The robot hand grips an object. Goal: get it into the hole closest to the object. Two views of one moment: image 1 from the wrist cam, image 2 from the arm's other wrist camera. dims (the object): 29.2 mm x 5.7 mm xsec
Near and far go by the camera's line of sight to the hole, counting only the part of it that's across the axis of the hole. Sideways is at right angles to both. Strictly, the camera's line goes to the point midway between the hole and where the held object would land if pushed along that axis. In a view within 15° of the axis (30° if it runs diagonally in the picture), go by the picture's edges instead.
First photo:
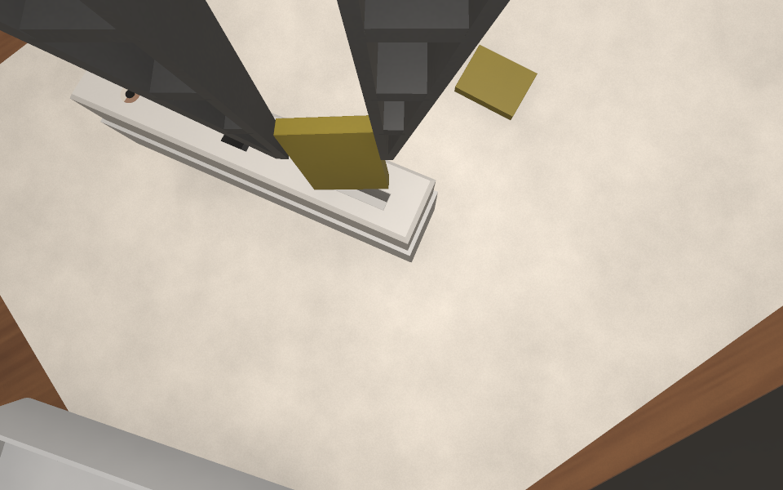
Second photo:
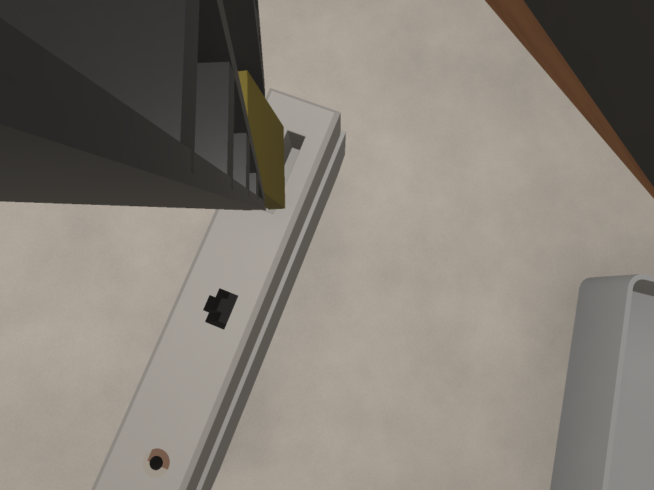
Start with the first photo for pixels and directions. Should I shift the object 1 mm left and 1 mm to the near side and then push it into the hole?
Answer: Not yet. Swing the object's tail end 8° to the near side, pivoting on its leading end. Roll it 23° clockwise, as seen from its tail end. Then make that move, and guide it straight in.
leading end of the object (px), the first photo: [351, 182]
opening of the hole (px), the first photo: [351, 187]
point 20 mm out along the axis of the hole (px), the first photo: [342, 168]
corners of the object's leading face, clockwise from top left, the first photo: [315, 176], [389, 175], [388, 189], [314, 190]
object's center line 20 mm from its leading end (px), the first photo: [338, 156]
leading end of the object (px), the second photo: [276, 167]
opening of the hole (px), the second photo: [280, 171]
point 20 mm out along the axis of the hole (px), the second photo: [271, 148]
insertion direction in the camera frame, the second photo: [0.03, 0.17, 0.99]
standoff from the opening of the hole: 2 mm
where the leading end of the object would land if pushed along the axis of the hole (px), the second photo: [277, 170]
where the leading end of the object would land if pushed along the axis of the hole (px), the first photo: [352, 184]
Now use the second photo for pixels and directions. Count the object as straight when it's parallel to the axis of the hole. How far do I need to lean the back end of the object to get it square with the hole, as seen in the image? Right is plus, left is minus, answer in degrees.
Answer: 8°
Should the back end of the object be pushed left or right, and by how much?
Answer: Right, 8°
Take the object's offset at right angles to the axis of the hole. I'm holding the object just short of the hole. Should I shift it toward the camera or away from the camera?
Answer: I should shift it toward the camera.
